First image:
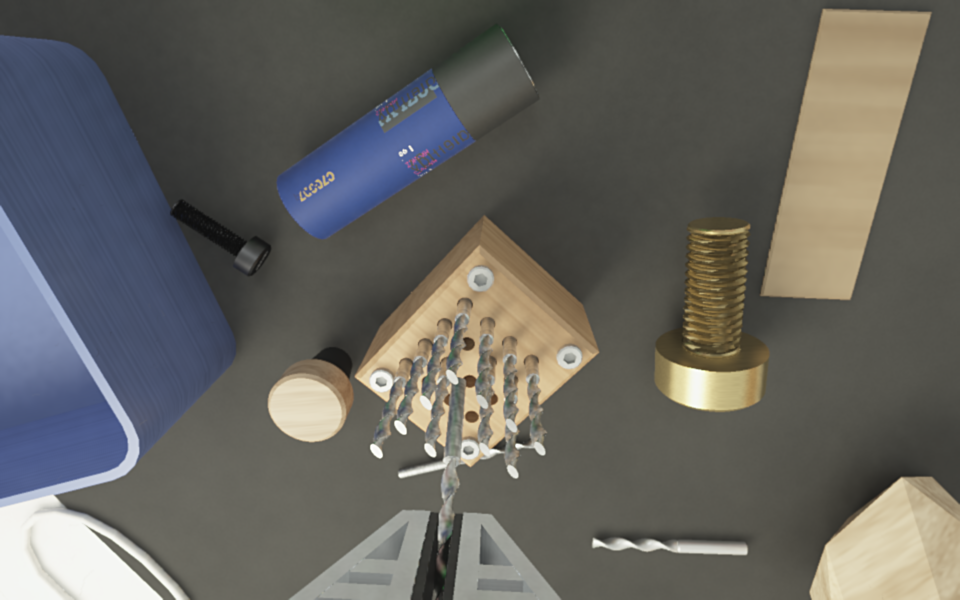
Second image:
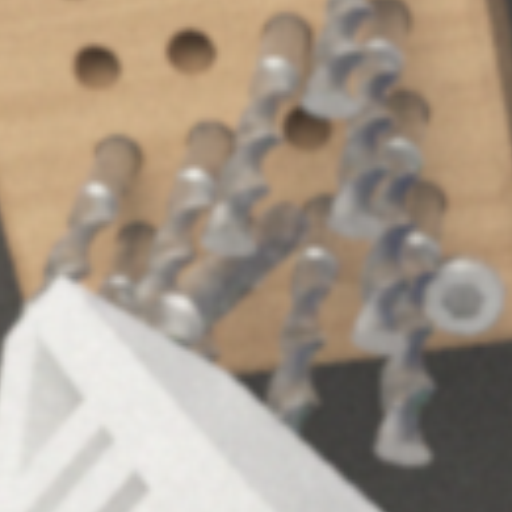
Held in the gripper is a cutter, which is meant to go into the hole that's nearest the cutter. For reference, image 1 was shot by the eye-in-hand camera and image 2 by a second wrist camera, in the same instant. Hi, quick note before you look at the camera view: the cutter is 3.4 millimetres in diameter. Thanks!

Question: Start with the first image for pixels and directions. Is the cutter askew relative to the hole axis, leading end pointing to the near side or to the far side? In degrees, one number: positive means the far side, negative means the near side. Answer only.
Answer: -15

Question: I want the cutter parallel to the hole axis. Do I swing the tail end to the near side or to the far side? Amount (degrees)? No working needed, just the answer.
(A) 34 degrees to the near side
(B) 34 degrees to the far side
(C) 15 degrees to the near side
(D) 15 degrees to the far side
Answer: C

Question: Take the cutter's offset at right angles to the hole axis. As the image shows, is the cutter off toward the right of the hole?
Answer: No

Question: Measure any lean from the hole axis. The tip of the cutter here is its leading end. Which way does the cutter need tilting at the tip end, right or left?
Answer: Right

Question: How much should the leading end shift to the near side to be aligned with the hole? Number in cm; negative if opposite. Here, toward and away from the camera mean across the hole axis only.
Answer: 0.02

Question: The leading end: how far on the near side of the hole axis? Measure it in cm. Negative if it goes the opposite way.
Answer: -0.02

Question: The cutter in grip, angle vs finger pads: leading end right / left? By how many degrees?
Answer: 1 degree left
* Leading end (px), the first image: [458, 381]
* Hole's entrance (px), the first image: [467, 344]
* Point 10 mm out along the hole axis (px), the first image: [464, 362]
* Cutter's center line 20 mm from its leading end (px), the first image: [452, 453]
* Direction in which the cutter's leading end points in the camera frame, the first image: [0.03, -0.58, 0.81]
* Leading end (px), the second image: [288, 223]
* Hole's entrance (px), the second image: [307, 127]
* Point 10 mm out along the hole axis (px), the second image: [295, 178]
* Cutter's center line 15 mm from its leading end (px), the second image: [215, 288]
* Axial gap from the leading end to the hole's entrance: 1.93 cm
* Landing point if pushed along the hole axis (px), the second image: [311, 119]
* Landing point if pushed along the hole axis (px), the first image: [464, 344]
